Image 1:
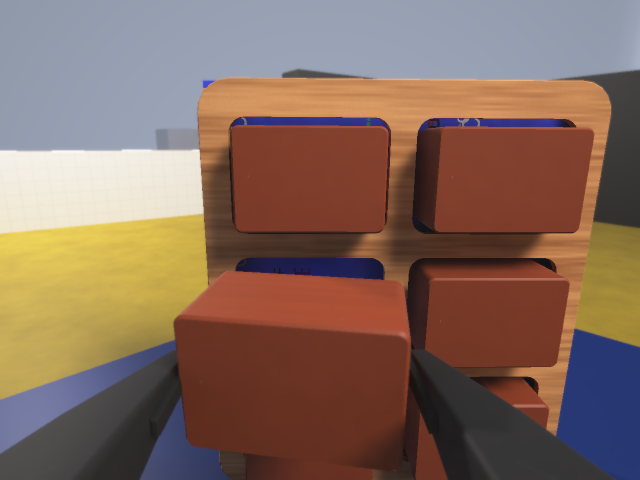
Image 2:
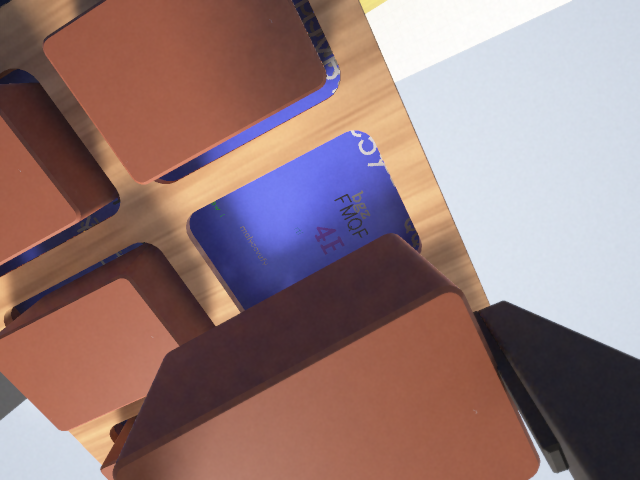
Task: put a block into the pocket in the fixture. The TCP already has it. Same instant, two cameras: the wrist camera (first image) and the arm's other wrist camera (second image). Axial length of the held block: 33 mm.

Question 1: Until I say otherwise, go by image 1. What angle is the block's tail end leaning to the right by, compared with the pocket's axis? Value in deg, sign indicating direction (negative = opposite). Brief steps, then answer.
Leading end at [310, 332]
30 mm back along its center line: [290, 390]
If it were straight, that would be at [309, 386]
The difference has a component of 19.1 px to the left
At about 3.88 px/mm, that's 19.1 / 3.88 = 4.9 mm
Its tail end leans asin(4.9 / 30) = 9° that way, so its leading end points to the right
Final answer: -9
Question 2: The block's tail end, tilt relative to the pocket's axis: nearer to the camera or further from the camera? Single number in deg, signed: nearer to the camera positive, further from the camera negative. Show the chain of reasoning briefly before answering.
If it were straight, the block would be seen about 27° from end-on
It's seen about 31° from end-on
Its tail end leans 31 - 27 = 4° further from the camera, so its leading end points nearer to the camera
Final answer: -4
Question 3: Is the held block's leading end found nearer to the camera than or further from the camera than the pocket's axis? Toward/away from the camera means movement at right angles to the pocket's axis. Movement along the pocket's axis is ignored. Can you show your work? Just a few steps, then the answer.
Image 1: leading end at [310, 332], pocket at [309, 309]
Image 2: leading end at [320, 362], pocket at [305, 238]
Let g be the gap along the axis, d the offset away from image 1's camera, and s the offset to the right in image 1
s ≈ 0.2 mm
In image 1 it looks 7.6 mm out along the axis: 0.4 g + 0.92 d = 7.6
In image 2 it looks 28.0 mm out along the axis: 0.37 g - 0.77 d + 0.52 s = 28.0
Solving: g = 48.6 mm, d = -12.9 mm
Final answer: Nearer
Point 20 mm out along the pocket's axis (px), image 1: [309, 329]
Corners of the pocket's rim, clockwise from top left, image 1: [233, 257], [385, 257], [380, 356], [238, 357]
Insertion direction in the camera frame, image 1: [-0.02, -0.24, 0.97]
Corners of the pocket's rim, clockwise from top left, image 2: [177, 220], [365, 121], [428, 256], [255, 334]
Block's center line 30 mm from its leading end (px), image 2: [340, 461]
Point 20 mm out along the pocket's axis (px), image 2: [301, 265]
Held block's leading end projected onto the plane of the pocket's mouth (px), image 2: [322, 270]
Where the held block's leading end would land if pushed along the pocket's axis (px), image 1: [310, 282]
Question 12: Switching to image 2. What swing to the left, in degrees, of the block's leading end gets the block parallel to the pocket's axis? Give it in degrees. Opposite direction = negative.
-7
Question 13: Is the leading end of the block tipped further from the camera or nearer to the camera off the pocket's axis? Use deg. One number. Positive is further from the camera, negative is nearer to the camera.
7
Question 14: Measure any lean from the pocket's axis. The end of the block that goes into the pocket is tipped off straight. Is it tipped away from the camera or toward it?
away
